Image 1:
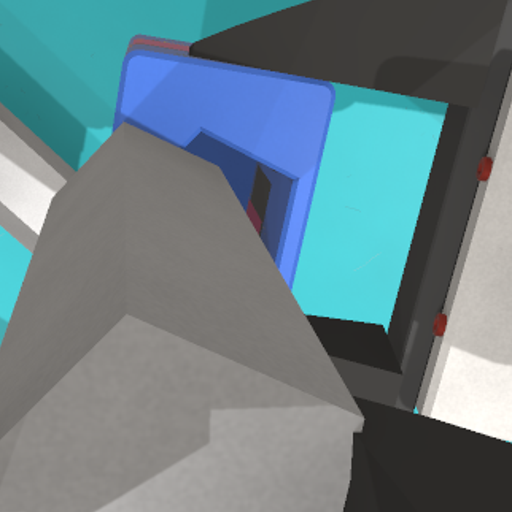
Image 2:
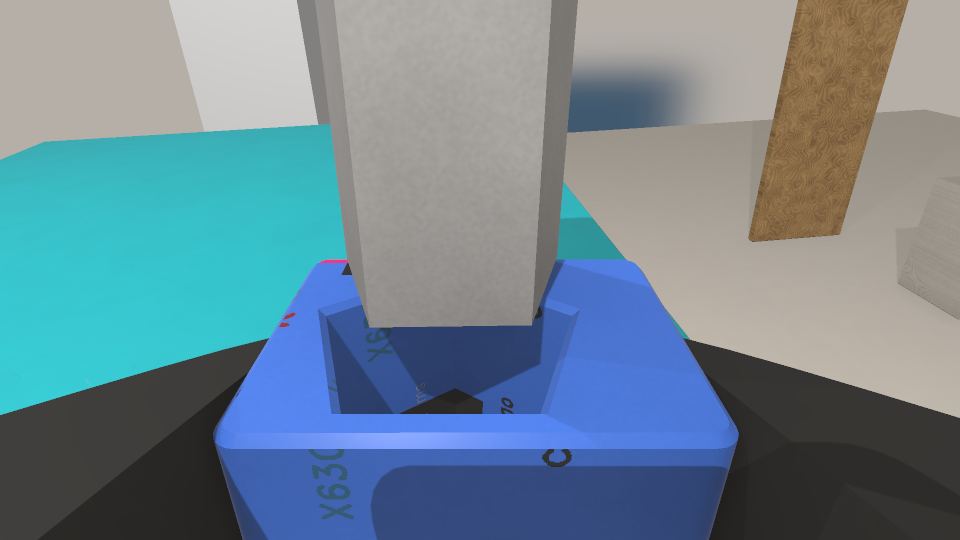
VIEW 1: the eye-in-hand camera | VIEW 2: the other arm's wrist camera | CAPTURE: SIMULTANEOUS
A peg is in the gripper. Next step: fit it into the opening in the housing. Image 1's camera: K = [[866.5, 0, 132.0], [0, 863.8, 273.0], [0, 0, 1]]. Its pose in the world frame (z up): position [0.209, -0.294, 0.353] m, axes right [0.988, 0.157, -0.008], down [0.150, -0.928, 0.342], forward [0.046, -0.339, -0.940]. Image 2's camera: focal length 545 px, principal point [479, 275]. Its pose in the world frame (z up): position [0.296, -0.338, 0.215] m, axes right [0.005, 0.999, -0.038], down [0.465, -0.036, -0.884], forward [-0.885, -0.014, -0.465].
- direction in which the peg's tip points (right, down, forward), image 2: [-0.01, 0.88, 0.48]
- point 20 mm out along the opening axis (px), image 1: [220, 244]

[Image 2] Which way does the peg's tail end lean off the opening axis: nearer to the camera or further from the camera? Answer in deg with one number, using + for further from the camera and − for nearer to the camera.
-1

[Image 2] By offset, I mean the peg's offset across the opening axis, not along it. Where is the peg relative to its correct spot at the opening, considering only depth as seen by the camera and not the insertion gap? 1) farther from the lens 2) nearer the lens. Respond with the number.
1
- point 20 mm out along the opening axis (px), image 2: [443, 191]
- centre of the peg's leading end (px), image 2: [452, 273]

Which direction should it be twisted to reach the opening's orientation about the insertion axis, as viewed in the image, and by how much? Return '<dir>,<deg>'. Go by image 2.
clockwise,2

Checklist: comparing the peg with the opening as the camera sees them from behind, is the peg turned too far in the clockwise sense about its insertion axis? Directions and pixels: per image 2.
No
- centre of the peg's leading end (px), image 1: [140, 208]
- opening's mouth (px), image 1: [212, 219]
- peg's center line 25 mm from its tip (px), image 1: [143, 239]
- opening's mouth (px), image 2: [447, 332]
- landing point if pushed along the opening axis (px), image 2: [452, 278]
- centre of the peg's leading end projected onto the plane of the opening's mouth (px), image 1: [140, 207]
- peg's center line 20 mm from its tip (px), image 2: [449, 151]

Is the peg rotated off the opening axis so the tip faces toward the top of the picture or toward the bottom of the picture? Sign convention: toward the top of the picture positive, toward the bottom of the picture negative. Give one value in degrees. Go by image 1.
0

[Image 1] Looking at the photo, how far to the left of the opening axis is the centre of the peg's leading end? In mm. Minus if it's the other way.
16
